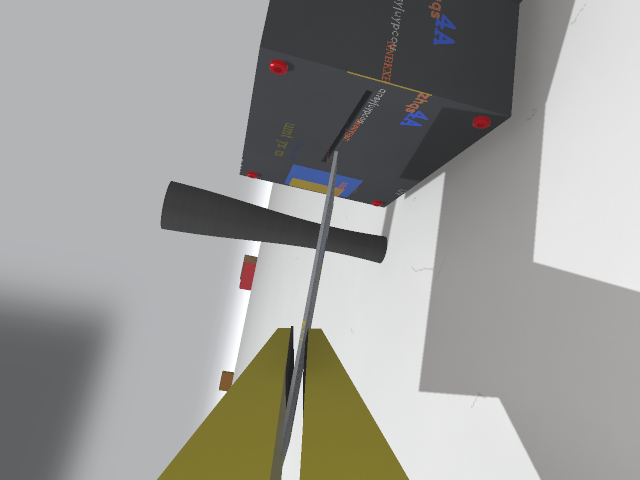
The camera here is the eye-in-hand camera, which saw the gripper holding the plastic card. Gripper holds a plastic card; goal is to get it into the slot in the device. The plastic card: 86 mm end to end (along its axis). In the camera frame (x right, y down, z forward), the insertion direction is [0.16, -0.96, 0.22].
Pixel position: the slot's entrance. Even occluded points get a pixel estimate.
x=343, y=133

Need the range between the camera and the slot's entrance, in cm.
15.5 cm

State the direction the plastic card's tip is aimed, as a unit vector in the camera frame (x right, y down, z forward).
[0.18, -0.97, 0.19]

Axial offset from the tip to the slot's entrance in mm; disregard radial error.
16.3 mm

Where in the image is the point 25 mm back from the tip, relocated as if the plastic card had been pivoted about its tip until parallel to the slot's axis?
x=321, y=257

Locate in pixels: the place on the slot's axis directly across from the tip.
x=335, y=180

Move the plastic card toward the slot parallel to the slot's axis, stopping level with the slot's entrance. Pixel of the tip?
x=341, y=136

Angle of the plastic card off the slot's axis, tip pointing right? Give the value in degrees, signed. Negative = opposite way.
1.2

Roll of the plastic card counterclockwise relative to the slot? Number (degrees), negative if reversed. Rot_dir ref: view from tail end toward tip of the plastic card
12.7

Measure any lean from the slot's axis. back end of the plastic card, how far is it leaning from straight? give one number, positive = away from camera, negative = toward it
+1.8°

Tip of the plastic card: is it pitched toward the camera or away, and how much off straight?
Toward, 1.8°

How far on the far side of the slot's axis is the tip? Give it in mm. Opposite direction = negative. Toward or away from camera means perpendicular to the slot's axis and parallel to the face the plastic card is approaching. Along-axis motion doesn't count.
2.7
